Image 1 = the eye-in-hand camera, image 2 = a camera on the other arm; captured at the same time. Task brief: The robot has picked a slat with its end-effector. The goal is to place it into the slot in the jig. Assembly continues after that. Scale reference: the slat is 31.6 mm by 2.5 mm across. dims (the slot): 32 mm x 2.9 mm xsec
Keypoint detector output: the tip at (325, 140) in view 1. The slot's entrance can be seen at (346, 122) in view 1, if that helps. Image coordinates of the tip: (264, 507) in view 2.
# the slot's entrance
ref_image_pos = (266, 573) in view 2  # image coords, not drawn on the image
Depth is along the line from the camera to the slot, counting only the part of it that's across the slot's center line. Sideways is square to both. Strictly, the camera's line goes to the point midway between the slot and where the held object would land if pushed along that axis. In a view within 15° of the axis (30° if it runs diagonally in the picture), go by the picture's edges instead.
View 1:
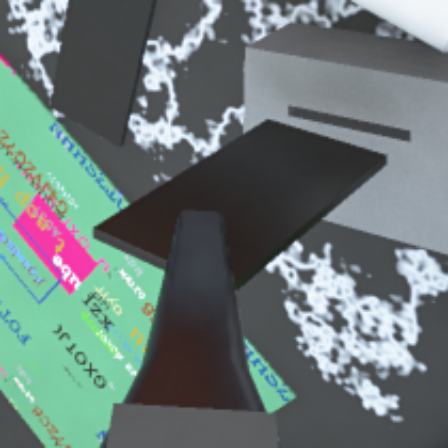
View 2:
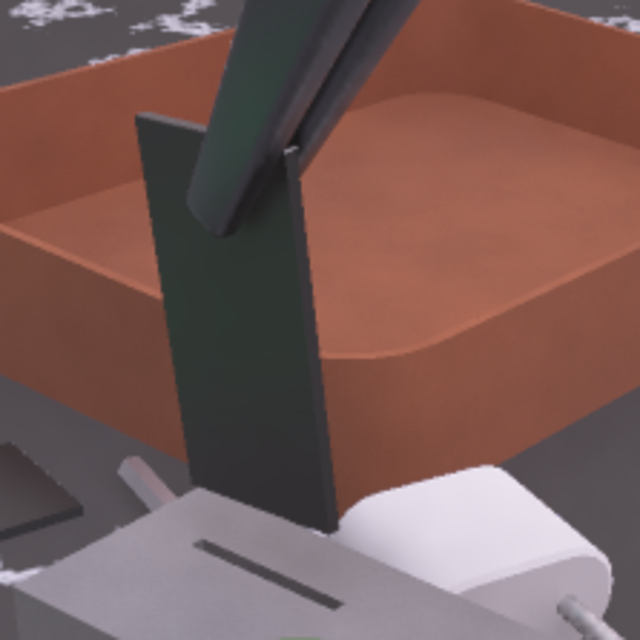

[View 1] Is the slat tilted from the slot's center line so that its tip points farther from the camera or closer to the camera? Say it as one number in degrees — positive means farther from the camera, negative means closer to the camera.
-5
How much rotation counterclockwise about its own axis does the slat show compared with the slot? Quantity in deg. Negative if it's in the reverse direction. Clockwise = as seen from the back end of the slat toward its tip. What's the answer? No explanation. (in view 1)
-2
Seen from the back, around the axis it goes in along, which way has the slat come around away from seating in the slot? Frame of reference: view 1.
Clockwise
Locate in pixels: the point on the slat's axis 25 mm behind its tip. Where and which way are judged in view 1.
(268, 181)
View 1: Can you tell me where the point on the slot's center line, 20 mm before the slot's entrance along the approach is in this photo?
(313, 151)
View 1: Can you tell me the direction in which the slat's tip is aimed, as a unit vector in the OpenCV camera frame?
[0.63, -0.31, 0.71]
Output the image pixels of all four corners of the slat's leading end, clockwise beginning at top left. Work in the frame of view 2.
(191, 485), (202, 479), (340, 530), (329, 536)
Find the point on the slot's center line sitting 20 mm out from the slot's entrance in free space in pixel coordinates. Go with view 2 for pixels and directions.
(262, 470)
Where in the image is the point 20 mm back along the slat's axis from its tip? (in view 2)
(249, 398)
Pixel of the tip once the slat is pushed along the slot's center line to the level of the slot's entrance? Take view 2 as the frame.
(266, 573)
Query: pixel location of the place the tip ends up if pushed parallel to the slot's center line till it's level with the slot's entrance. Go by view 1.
(346, 122)
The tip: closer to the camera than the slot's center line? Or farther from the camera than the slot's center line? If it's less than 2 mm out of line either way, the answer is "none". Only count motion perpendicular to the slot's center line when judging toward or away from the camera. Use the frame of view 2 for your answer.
none
